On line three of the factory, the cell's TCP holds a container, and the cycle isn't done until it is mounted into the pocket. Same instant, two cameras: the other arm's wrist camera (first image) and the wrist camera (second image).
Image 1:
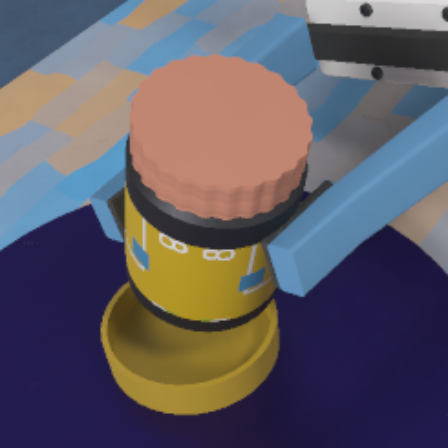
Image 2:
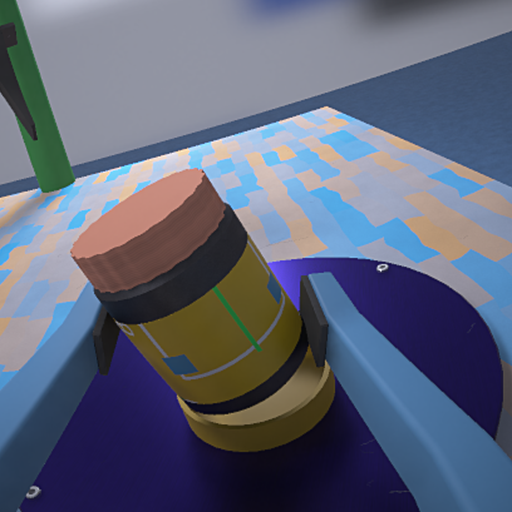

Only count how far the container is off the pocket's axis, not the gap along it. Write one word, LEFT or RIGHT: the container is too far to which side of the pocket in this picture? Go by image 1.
RIGHT
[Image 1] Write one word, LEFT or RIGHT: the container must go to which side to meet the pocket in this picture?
LEFT
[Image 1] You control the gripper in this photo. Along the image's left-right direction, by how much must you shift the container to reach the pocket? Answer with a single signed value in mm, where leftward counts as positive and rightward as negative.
+7.6 mm
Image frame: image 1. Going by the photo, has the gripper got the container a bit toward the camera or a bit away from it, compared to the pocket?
A bit away from the camera, 6.9 mm.
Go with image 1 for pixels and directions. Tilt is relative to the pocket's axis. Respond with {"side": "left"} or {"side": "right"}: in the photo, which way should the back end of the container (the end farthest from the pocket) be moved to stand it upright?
{"side": "left"}
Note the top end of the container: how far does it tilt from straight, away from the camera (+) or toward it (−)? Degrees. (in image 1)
-11°
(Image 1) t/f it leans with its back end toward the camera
true
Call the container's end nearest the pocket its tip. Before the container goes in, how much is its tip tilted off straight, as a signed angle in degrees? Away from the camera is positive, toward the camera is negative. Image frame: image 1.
+11°
